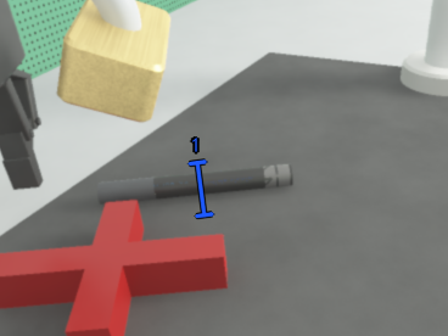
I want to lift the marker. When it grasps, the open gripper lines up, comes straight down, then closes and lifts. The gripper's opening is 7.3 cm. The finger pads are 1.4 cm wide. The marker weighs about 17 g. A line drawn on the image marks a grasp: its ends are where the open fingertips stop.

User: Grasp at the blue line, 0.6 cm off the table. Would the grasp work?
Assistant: Yes.
